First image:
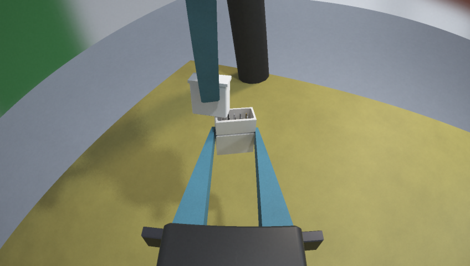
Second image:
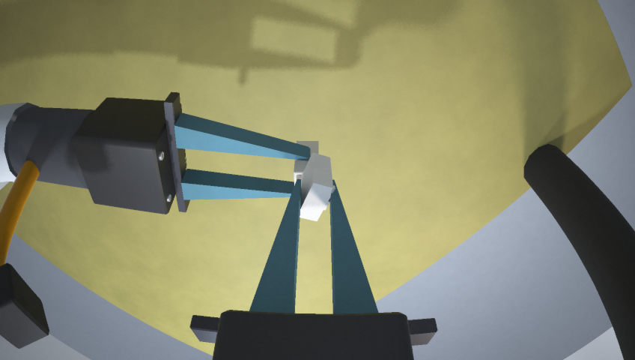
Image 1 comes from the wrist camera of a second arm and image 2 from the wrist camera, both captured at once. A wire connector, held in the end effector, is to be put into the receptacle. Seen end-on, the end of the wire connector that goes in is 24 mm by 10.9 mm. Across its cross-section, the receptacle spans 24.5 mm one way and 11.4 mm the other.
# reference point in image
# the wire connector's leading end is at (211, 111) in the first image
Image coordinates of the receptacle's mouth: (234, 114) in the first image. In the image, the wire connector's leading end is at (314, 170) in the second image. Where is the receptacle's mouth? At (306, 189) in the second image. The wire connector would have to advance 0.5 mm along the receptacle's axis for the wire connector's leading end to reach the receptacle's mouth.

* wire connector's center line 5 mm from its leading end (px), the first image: (210, 105)
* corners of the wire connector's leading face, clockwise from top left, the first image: (197, 105), (230, 109), (226, 118), (192, 113)
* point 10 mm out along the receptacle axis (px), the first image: (235, 102)
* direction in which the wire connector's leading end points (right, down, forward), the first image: [-0.02, 0.76, 0.65]
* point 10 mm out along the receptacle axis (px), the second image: (305, 201)
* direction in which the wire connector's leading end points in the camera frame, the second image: [-0.03, -0.67, 0.75]
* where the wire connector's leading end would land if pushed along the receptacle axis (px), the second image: (314, 170)
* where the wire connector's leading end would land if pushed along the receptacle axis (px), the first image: (211, 111)
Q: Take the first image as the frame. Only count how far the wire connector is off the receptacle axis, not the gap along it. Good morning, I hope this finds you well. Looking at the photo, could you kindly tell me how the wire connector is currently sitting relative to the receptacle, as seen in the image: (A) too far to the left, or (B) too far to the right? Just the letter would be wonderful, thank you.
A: A
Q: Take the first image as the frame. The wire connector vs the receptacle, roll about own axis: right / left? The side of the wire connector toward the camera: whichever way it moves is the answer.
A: left
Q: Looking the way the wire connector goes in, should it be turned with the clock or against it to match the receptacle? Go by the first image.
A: Against it
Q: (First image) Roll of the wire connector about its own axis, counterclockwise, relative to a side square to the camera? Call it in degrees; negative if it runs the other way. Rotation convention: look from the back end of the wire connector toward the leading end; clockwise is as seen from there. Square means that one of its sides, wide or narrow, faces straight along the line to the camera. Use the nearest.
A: -17.7
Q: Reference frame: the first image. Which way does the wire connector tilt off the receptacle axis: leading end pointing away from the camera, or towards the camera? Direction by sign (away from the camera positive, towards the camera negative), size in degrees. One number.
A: -2.0
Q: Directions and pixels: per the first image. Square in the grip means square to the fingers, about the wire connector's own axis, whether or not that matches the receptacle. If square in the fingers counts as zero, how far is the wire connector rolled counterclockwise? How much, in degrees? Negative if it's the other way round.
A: -19.8
